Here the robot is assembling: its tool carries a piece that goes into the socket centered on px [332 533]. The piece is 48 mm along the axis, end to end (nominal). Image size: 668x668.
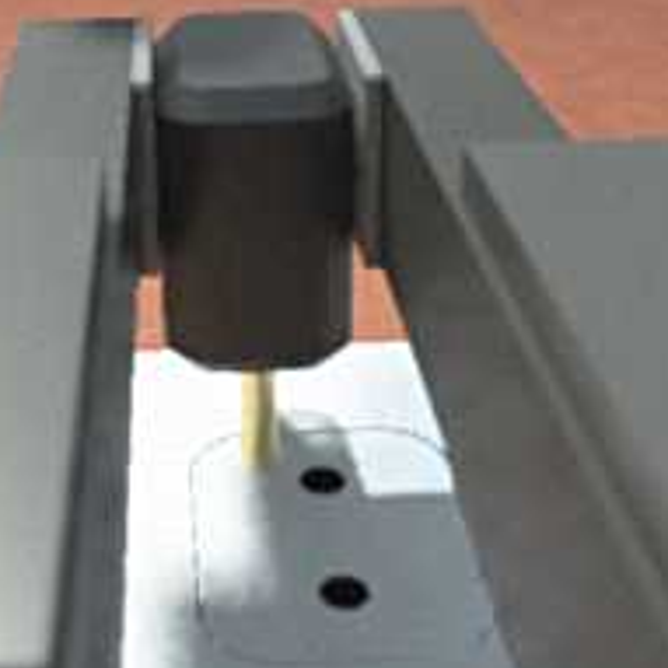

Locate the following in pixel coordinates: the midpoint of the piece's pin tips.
(254, 423)
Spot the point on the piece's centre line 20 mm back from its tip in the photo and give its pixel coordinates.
(251, 273)
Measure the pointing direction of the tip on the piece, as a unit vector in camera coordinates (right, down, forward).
[0.03, 0.94, 0.34]
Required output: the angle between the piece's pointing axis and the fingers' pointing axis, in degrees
90
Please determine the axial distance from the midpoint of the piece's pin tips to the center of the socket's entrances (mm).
3.5
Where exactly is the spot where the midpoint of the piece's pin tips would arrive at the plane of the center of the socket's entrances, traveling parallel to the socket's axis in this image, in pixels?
(254, 447)
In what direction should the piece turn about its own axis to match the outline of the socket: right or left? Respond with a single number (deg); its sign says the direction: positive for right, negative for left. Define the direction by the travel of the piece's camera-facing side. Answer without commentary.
1
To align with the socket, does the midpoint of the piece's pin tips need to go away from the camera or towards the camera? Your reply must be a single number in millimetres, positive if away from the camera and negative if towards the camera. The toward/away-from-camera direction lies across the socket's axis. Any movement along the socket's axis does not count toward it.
-15.6
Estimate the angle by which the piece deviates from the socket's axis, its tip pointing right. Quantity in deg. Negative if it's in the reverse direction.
1
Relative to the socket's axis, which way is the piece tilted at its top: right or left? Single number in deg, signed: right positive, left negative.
-1
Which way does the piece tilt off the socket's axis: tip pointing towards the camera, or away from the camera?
Towards
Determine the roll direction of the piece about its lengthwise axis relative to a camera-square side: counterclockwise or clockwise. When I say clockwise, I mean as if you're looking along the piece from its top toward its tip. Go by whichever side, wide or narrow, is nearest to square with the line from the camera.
Counterclockwise
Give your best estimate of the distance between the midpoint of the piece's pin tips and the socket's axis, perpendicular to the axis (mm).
18.2
